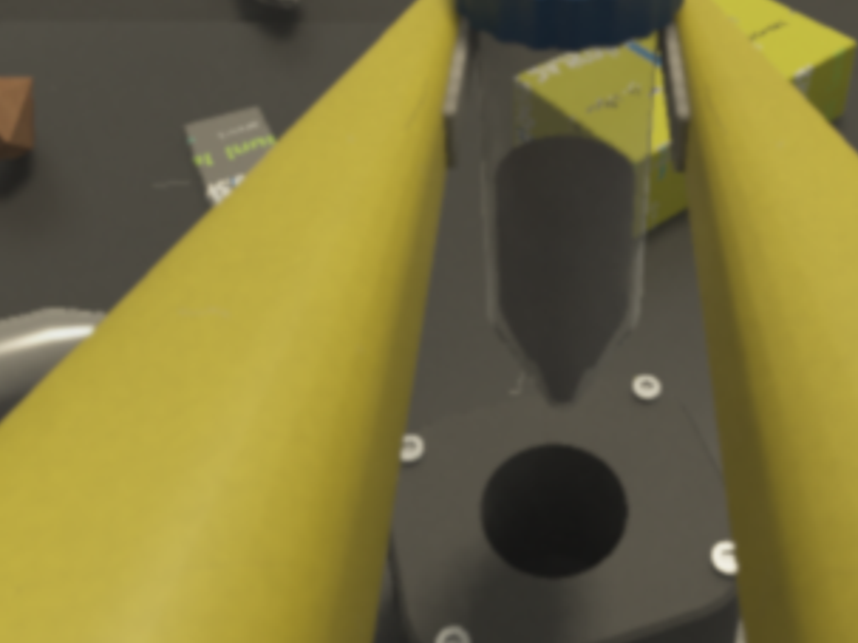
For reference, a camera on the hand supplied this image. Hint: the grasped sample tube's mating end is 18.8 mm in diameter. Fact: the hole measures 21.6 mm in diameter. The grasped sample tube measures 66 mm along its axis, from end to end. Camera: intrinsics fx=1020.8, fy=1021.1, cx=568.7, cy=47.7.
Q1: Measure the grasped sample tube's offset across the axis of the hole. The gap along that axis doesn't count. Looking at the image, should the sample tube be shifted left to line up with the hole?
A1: Yes

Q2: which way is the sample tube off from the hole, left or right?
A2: right

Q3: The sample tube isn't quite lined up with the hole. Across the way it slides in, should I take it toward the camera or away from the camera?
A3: away
